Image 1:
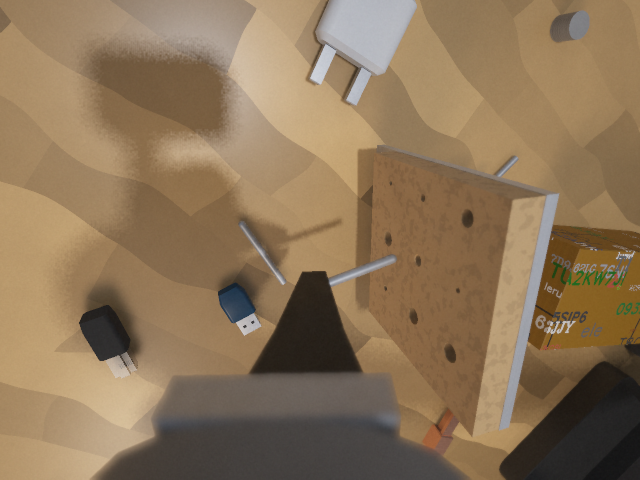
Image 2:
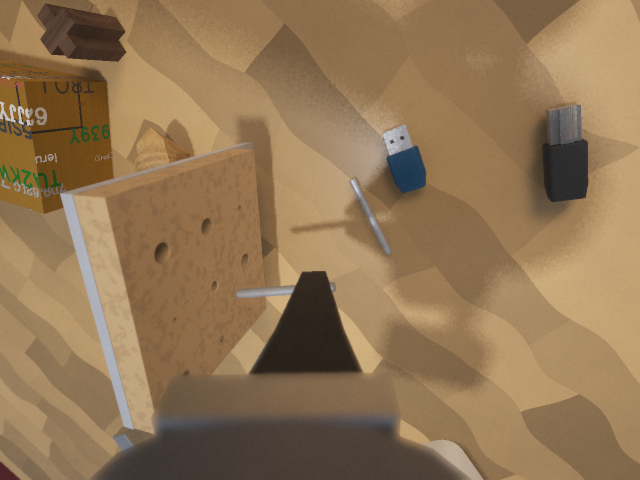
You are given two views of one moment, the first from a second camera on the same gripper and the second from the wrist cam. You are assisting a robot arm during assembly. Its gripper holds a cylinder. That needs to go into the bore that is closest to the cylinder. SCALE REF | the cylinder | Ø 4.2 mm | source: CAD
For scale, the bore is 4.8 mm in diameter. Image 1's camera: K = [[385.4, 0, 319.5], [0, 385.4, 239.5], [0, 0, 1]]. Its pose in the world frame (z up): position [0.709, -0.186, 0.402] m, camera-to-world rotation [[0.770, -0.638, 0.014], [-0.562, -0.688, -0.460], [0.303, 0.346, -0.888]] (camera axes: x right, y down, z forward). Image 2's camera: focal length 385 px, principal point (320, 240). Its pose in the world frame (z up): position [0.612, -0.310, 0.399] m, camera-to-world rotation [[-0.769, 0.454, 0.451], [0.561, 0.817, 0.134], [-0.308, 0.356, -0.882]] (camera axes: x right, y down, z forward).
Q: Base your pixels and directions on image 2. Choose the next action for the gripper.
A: Tilt the cylinder's rear end 11 degrees down in the image and 7 degrees away from the camera, pivoting on its tip. Move the cylinder 1.8 mm up in the image and 2.5 mm toward the camera. Then slide it straight in.
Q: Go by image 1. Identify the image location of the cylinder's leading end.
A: (396, 257)
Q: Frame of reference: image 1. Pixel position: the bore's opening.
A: (417, 260)
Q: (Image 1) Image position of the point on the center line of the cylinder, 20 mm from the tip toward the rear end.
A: (354, 272)
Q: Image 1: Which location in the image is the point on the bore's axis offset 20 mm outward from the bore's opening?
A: (376, 267)
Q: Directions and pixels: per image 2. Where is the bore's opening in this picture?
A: (214, 286)
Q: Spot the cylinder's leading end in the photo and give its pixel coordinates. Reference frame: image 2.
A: (236, 293)
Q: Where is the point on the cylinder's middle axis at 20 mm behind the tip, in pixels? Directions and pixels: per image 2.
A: (275, 291)
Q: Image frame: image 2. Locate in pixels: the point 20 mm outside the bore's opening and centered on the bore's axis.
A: (254, 292)
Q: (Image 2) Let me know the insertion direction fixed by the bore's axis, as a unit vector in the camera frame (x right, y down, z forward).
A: [-0.95, -0.10, 0.29]
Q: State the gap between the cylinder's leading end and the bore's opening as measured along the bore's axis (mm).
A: 10.3
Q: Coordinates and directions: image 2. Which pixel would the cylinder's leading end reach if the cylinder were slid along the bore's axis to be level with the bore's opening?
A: (216, 290)
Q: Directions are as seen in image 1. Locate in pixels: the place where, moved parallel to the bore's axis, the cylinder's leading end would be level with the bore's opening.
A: (416, 253)
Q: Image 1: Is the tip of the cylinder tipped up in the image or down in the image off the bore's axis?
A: Up
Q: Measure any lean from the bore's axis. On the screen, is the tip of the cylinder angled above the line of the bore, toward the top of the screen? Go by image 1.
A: Yes
